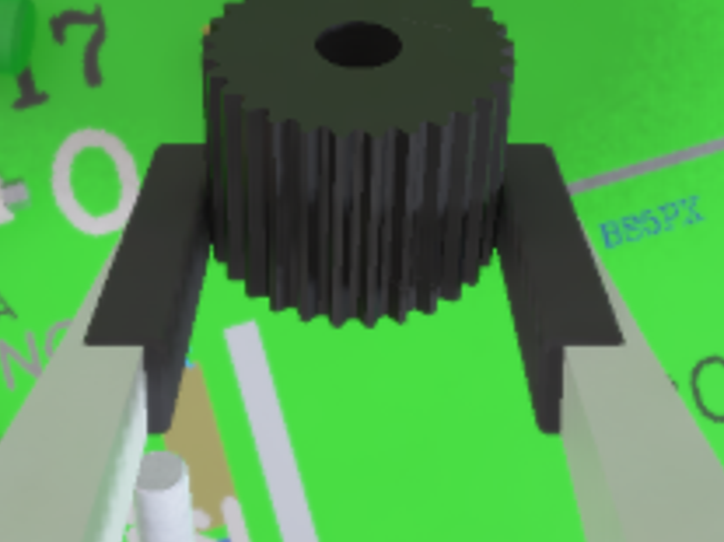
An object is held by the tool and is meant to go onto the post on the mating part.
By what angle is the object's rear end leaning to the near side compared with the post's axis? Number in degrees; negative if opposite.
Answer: -2
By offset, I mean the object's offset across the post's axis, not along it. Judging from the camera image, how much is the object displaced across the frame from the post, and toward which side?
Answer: 18.5 mm toward the right
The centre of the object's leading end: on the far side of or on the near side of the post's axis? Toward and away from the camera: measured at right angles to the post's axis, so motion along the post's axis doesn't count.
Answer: far side
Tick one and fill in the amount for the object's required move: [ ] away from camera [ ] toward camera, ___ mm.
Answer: Toward camera, 1.2 mm
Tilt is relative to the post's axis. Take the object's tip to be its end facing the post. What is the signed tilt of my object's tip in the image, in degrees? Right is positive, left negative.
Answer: -2°
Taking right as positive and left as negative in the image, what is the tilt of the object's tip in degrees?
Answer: -2°
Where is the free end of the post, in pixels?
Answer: (158, 470)
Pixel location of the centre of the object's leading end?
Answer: (352, 227)
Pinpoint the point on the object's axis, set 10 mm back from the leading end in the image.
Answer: (355, 131)
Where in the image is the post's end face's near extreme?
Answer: (157, 494)
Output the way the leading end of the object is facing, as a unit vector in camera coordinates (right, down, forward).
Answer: [-0.02, 0.83, 0.56]
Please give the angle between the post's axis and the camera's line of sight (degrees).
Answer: 39
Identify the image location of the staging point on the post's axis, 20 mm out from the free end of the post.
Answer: (139, 319)
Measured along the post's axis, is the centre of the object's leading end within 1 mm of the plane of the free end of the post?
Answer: no
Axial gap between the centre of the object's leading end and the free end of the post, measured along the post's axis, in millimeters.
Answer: 27.8 mm
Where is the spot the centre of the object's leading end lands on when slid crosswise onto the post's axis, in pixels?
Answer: (131, 252)
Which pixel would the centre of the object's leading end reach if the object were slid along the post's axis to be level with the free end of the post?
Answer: (353, 444)
